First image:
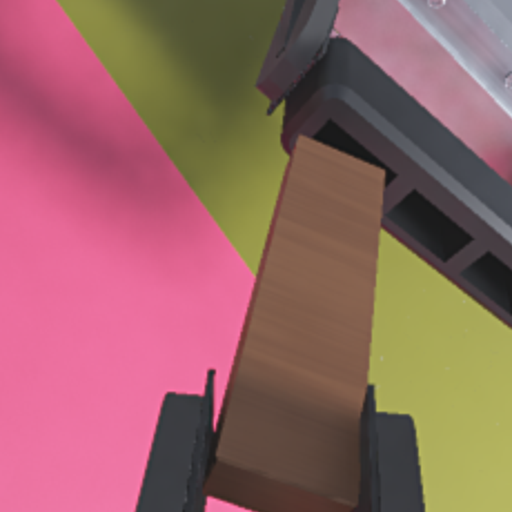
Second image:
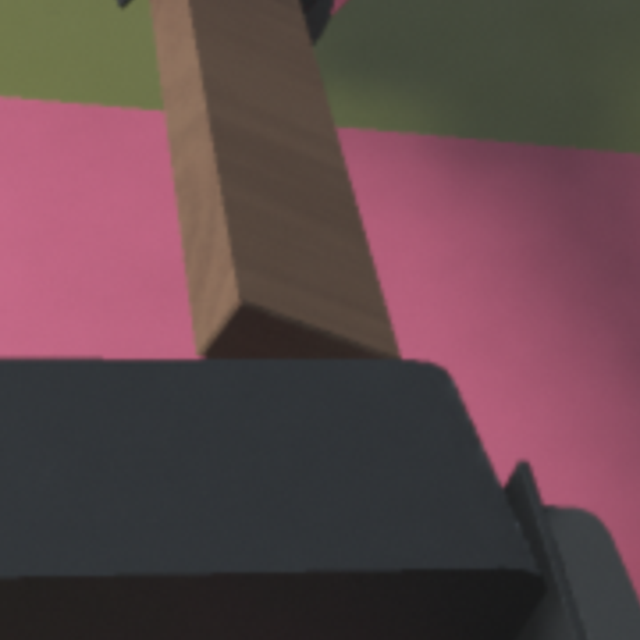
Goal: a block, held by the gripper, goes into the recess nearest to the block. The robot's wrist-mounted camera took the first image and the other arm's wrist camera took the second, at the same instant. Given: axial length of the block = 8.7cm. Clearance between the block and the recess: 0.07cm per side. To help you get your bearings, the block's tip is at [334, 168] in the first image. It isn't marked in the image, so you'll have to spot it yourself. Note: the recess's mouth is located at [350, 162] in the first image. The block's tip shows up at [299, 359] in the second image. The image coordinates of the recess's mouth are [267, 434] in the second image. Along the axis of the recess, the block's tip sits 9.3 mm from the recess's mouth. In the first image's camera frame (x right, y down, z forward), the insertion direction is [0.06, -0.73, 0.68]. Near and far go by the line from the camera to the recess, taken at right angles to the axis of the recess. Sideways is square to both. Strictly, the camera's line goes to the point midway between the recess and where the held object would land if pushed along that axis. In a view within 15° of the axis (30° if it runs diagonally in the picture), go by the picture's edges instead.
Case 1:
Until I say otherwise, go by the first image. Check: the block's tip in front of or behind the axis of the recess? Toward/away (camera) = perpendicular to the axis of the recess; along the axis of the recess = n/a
In front
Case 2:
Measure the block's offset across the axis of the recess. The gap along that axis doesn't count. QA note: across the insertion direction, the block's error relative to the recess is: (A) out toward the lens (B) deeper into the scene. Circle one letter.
A
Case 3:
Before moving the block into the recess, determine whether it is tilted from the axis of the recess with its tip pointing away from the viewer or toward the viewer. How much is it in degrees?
Away, 3.7°
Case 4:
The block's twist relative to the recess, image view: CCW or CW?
CCW
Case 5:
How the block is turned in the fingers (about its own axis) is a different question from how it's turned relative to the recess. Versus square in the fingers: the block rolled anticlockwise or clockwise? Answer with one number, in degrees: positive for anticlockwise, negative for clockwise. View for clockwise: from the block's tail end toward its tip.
-15.8
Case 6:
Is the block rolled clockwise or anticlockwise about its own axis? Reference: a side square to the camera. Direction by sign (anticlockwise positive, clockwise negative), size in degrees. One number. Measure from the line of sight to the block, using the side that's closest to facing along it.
-14.0
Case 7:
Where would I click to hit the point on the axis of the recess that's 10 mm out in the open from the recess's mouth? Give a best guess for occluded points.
[350, 188]
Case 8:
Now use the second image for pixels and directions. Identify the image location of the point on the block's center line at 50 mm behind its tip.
[242, 84]
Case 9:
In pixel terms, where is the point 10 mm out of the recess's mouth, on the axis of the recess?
[245, 361]
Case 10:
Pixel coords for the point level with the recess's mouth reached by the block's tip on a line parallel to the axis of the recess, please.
[322, 427]
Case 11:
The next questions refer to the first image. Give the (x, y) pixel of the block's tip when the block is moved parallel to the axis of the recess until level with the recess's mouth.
[335, 145]
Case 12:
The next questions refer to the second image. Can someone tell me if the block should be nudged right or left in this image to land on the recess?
It should be nudged left.
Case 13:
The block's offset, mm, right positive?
5.0 mm
